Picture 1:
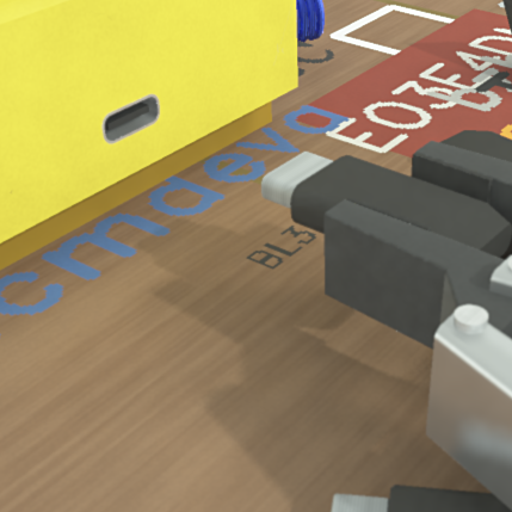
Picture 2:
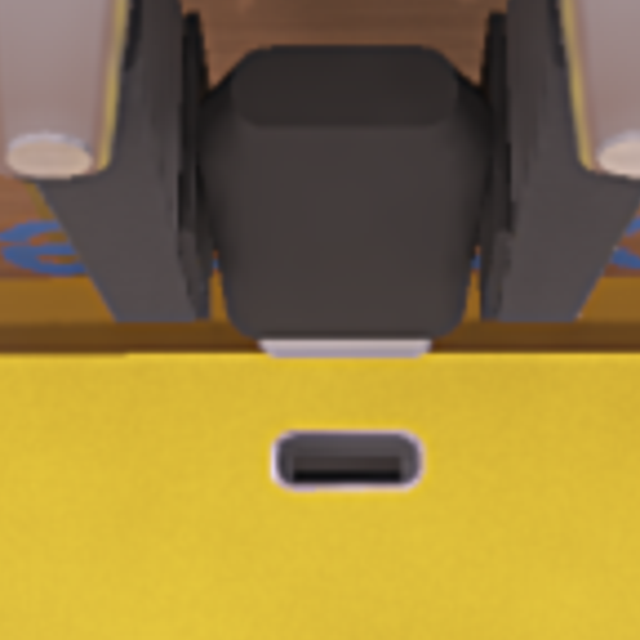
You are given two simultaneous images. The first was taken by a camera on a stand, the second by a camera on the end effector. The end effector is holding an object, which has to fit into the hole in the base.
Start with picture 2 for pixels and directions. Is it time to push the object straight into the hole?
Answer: Yes. It's lined up and straight, so slide it straight in.
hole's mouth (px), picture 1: [131, 118]
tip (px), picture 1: [285, 174]
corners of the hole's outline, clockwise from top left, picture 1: [102, 118], [156, 93], [159, 118], [106, 144]
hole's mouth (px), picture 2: [347, 460]
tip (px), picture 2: [345, 330]
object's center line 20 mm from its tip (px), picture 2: [345, 237]
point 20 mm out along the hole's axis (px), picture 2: [347, 402]
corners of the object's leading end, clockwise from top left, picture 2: [259, 303], [431, 303], [432, 358], [259, 359]
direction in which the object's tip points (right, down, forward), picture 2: [0.01, 0.20, 0.98]
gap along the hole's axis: 40.3 mm
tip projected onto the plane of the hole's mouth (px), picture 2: [346, 461]
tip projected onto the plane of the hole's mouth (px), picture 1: [132, 117]
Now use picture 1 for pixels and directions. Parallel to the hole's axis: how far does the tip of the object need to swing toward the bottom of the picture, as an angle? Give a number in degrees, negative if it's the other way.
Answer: 0.0
